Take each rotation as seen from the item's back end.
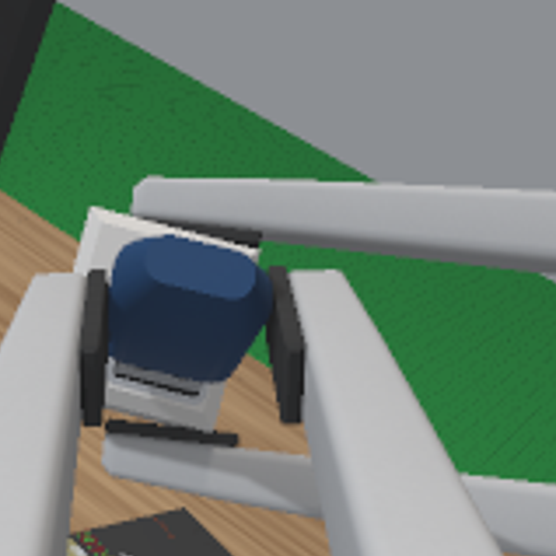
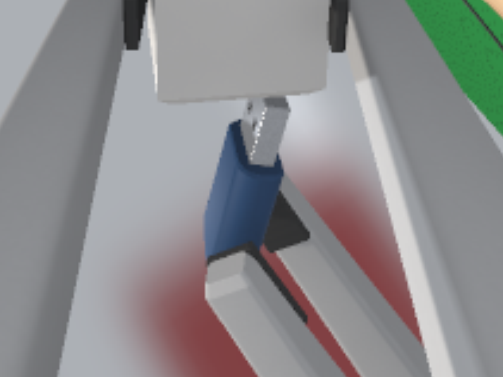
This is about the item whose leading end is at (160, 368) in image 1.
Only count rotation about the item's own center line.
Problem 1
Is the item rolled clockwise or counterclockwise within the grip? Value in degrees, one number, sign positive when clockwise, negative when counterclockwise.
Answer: 13
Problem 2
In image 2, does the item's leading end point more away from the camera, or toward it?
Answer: toward
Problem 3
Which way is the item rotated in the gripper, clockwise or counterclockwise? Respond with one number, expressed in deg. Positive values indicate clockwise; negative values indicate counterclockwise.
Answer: 13
